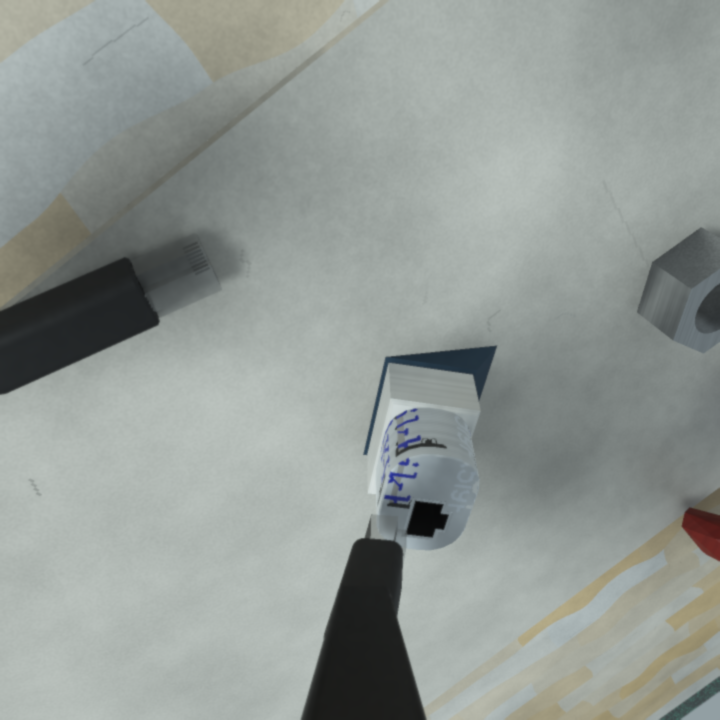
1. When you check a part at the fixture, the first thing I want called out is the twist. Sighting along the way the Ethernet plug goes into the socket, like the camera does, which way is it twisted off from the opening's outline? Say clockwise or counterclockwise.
counterclockwise
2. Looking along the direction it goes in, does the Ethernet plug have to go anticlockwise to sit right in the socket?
No
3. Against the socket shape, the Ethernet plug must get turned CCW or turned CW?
CW
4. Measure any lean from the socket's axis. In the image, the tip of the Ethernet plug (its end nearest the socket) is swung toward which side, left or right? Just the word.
right
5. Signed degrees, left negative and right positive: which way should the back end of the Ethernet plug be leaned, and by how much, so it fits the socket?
+6°
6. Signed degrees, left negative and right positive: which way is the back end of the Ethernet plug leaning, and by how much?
-6°
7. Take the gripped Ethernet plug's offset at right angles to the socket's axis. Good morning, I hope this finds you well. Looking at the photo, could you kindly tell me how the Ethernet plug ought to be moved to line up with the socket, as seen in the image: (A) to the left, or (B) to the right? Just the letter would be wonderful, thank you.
B
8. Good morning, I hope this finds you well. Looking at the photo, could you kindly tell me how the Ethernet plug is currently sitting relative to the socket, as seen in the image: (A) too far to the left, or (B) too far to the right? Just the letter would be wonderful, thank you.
A
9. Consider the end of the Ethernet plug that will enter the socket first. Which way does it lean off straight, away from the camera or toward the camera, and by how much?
Away from the camera, 22°
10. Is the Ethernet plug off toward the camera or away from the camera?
toward the camera
